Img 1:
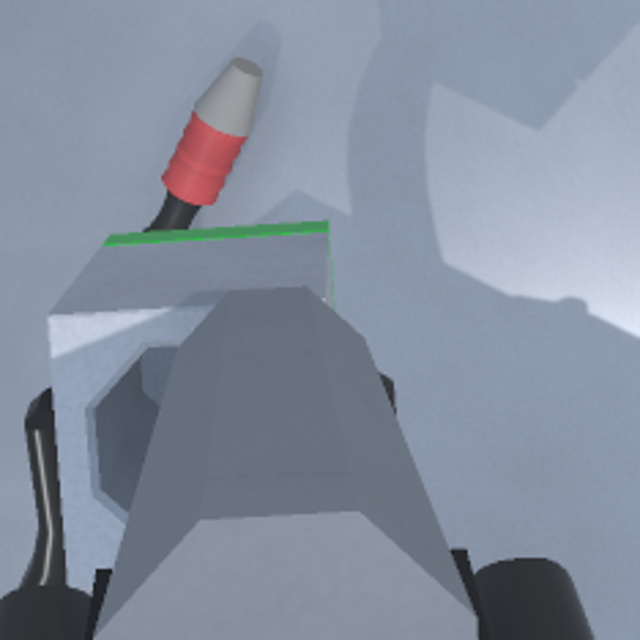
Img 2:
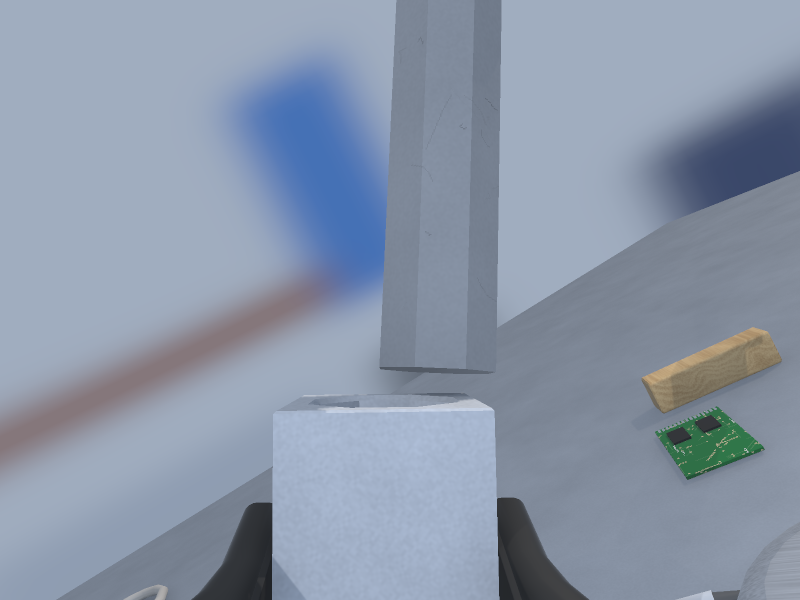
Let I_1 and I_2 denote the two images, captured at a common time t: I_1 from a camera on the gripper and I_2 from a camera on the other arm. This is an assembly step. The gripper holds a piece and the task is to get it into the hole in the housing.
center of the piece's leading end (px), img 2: (436, 370)
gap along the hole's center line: 5.0 mm
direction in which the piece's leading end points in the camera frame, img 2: [-0.04, 0.99, -0.16]
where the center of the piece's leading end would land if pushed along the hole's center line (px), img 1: (274, 371)

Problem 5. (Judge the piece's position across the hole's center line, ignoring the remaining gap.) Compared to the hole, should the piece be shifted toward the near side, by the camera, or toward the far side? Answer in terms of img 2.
Toward the near side, 9.0 mm.

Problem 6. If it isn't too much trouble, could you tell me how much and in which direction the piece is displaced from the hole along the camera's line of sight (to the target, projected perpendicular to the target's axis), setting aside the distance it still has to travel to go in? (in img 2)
9.0 mm away from the camera

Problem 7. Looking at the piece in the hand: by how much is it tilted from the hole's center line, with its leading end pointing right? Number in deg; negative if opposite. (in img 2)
-3
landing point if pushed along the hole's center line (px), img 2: (436, 396)

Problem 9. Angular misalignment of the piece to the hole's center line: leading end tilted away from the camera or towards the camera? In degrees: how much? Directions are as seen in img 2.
5° towards

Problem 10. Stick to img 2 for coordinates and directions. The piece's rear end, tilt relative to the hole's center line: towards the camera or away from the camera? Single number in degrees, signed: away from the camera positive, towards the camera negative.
5
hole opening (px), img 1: (195, 445)

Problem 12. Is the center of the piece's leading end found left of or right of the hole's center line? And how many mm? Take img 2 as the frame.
9.9 mm right
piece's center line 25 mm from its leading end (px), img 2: (439, 247)
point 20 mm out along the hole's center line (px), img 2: (383, 290)
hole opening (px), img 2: (384, 400)
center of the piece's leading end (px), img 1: (273, 381)
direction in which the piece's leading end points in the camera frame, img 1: [-0.03, 0.02, 1.00]
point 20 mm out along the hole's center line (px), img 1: (179, 500)
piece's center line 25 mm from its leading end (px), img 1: (275, 427)

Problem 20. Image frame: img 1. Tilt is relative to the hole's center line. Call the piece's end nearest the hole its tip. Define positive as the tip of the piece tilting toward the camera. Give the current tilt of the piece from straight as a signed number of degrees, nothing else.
-5

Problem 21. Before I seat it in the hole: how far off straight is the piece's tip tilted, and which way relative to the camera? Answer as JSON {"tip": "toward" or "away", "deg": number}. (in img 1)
{"tip": "away", "deg": 5}
